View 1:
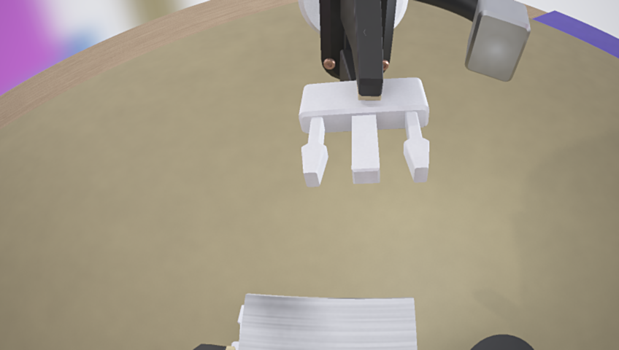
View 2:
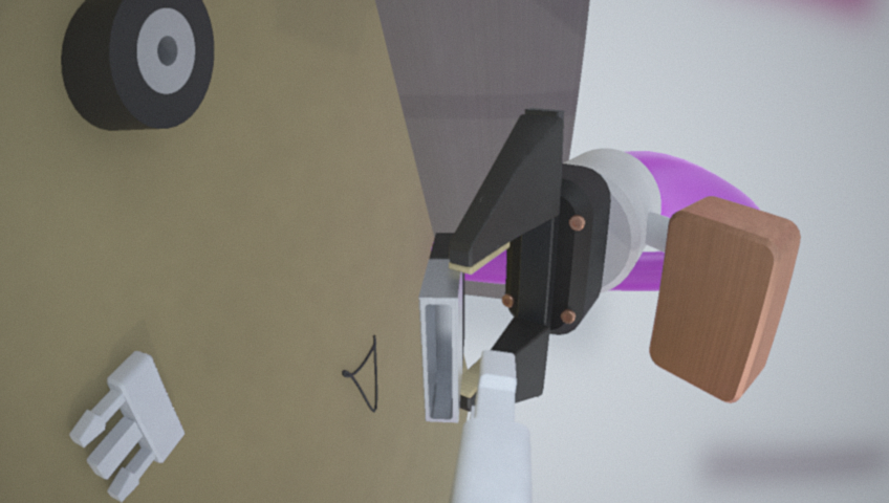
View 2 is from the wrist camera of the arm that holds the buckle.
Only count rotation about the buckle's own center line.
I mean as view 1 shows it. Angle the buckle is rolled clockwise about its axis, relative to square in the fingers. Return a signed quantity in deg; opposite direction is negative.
-7
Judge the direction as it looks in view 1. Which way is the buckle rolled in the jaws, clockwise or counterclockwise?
counterclockwise
